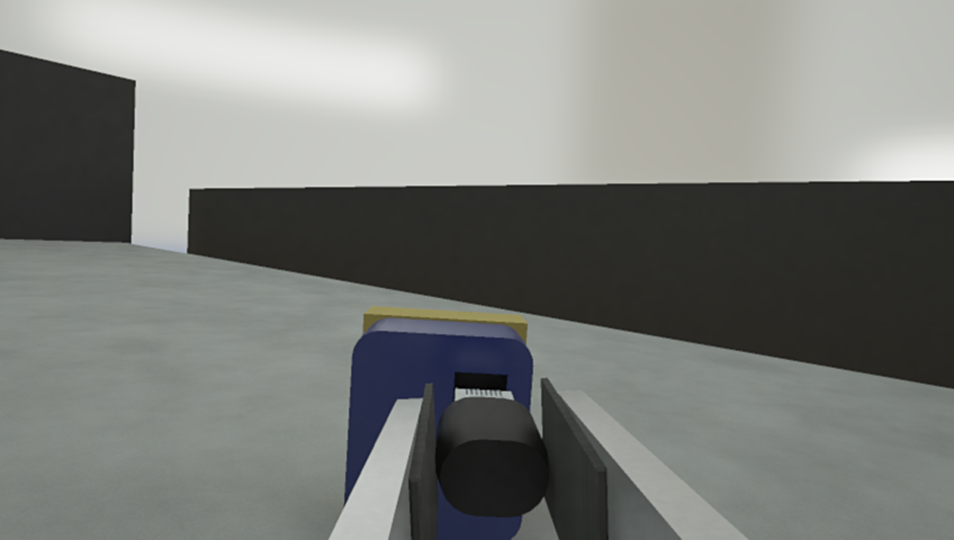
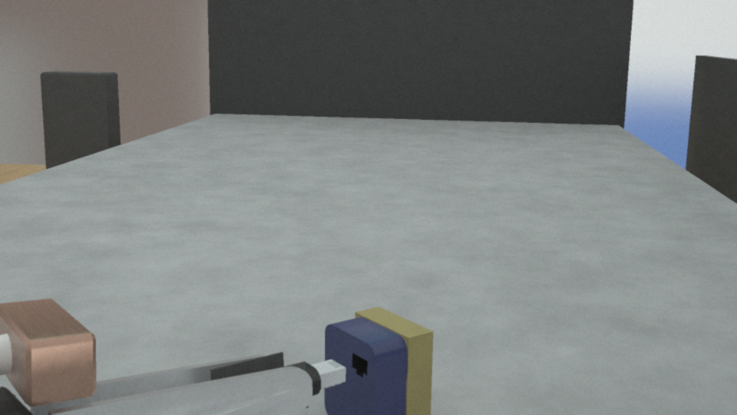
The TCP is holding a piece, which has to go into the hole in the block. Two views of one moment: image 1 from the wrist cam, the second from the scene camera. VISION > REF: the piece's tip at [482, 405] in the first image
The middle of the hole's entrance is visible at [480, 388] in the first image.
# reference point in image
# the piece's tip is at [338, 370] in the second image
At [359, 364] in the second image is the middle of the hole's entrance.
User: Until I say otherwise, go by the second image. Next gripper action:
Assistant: It's lined up and straight, so guide it straight in.
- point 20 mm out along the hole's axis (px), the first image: [485, 417]
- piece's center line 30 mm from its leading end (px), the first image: [492, 466]
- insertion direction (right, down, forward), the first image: [-0.04, -0.07, 1.00]
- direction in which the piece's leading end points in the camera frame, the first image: [-0.04, -0.07, 1.00]
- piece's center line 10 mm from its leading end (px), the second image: [320, 375]
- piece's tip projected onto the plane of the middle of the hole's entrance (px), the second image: [359, 364]
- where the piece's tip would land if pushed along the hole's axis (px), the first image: [479, 389]
